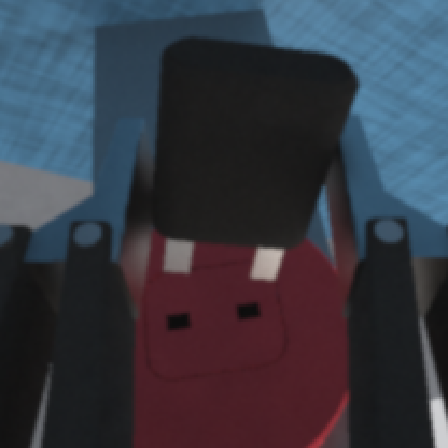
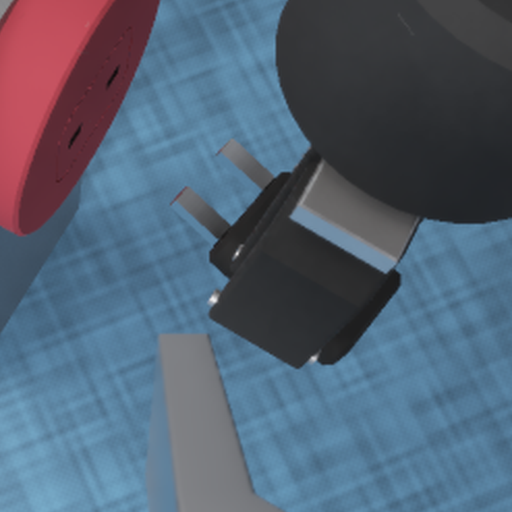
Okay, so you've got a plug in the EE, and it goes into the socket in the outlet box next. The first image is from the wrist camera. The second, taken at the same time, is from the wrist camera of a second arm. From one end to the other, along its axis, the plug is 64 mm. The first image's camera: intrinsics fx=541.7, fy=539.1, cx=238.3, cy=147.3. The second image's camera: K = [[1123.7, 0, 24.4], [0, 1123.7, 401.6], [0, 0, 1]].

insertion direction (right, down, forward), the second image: [-0.86, -0.49, 0.13]
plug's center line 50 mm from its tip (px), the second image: (330, 290)
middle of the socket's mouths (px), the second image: (94, 106)
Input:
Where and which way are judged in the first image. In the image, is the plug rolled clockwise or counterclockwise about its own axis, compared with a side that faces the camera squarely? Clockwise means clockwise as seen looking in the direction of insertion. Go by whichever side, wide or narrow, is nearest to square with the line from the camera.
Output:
counterclockwise
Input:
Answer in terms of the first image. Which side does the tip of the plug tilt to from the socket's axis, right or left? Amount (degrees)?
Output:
left, 11 degrees
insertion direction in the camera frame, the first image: [0.01, 0.60, 0.80]
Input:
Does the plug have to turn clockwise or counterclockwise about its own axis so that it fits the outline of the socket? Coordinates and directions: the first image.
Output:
counterclockwise
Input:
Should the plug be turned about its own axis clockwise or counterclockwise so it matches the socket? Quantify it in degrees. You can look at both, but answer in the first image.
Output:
counterclockwise, 9 degrees
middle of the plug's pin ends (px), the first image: (219, 270)
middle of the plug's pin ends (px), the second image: (200, 170)
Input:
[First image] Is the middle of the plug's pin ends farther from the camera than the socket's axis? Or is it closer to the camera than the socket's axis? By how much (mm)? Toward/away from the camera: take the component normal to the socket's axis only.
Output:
closer, 1.3 mm
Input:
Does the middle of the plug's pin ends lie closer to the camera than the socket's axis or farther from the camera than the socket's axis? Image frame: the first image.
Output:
closer
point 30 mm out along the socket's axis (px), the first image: (208, 276)
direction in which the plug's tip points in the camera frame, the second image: [-0.74, -0.68, -0.01]
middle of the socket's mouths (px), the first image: (213, 316)
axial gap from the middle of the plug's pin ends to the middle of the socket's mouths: 36.2 mm
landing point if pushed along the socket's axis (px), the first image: (224, 319)
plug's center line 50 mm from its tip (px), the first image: (251, 118)
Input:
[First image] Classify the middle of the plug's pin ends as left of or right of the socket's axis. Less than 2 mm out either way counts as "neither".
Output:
right
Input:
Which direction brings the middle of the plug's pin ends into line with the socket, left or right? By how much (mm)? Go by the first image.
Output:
left, 3.1 mm
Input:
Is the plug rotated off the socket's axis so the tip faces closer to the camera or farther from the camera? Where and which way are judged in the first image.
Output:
closer
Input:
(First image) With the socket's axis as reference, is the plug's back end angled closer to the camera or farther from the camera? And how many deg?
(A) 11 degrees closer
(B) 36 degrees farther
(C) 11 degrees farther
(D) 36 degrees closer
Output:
C
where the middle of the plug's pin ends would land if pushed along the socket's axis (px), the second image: (89, 112)
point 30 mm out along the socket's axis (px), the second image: (185, 154)
